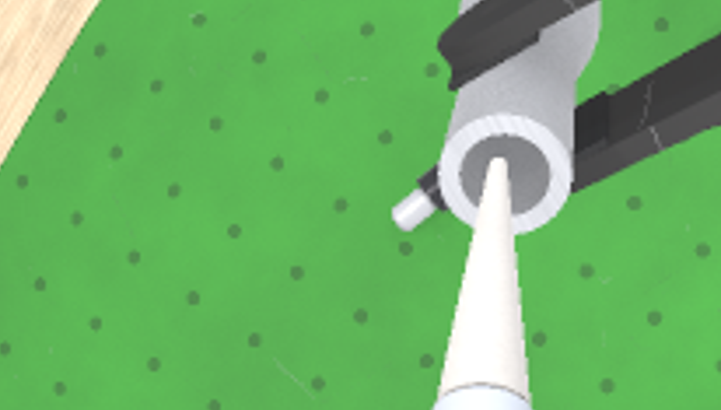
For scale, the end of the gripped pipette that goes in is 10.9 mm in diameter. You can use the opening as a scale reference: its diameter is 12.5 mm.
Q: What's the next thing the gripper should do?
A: Swing the gripped pipette's rear end 4 degrees left and 22 degrees towards the camera, pivoting on its tip. Move the gripped pipette 1.1 mm right and 4.5 mm away from the camera. Then guide it straight in.

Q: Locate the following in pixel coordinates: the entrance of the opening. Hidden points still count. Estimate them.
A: [504, 175]

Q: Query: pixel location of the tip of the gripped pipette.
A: [498, 163]

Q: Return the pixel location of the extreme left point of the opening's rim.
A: [459, 169]

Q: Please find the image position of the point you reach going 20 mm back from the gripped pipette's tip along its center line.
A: [490, 277]

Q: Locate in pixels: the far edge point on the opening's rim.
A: [498, 216]

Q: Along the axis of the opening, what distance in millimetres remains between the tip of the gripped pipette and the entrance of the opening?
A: 6.6 mm

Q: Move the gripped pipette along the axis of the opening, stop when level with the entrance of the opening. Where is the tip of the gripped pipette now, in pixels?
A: [501, 144]

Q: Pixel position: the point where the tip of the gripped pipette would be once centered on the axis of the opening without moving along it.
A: [501, 195]
